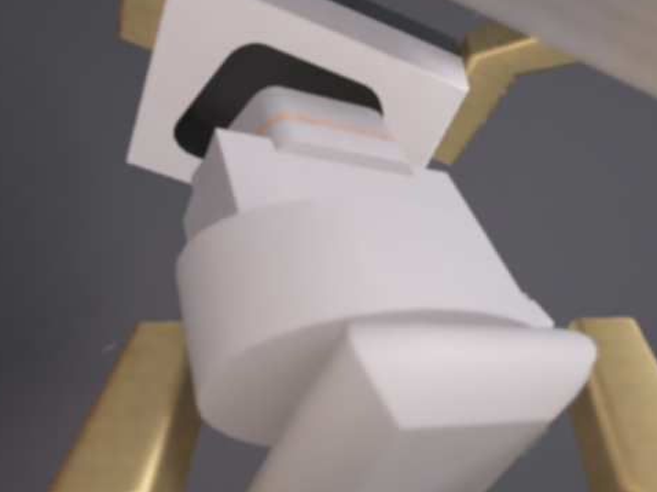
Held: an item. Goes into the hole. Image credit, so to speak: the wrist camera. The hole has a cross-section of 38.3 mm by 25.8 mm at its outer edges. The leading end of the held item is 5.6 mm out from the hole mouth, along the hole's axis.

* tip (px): (302, 148)
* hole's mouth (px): (291, 127)
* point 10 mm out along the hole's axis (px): (285, 156)
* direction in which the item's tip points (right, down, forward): [-0.34, -0.67, 0.66]
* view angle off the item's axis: 39 deg
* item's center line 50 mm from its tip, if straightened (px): (260, 373)
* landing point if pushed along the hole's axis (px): (305, 132)

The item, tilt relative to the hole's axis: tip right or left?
left

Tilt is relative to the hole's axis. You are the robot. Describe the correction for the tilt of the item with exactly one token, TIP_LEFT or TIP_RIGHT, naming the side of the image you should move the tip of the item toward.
TIP_RIGHT

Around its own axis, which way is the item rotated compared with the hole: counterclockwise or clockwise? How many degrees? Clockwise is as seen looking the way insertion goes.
clockwise, 1 deg

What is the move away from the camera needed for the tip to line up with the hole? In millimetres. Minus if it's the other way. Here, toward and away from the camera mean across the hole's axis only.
-0.3

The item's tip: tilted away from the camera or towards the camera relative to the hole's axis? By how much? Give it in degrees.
towards, 3 deg

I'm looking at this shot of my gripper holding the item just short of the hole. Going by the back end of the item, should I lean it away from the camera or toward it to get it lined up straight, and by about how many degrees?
Toward the camera, 3°

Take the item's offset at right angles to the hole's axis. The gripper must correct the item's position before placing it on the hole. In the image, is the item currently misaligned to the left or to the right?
To the right

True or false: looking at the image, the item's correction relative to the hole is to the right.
False
